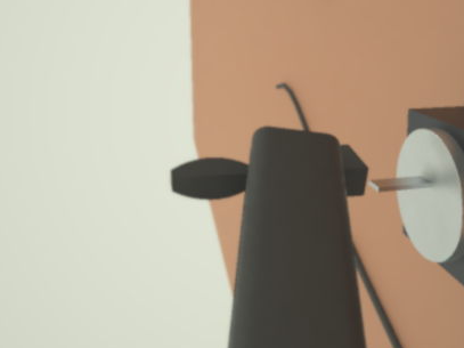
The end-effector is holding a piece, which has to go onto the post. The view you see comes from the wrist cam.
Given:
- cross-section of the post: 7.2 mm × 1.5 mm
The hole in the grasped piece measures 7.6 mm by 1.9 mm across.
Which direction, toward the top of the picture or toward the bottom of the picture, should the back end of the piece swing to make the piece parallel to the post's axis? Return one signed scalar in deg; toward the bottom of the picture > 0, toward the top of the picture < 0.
+1

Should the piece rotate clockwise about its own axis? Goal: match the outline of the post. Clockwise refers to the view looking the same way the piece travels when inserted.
No

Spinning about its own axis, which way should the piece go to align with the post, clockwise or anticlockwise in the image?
It should go anticlockwise.

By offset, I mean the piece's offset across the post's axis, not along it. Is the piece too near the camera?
Yes

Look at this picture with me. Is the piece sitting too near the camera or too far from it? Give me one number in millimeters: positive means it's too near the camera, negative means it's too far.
+5.8 mm

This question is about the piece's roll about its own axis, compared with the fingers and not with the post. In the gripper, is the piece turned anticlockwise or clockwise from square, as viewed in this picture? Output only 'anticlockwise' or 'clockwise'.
anticlockwise

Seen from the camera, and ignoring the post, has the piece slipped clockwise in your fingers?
No

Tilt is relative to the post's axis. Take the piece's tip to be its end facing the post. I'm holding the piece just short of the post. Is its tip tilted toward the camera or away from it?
Away from the camera.

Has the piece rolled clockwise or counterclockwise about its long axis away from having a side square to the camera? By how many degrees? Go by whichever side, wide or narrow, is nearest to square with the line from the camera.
Clockwise, 30°
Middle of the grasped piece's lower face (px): (356, 169)
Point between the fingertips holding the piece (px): (290, 167)
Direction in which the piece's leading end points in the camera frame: [0.95, -0.02, 0.30]
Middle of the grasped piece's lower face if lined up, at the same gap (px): (351, 188)
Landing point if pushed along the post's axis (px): (379, 167)
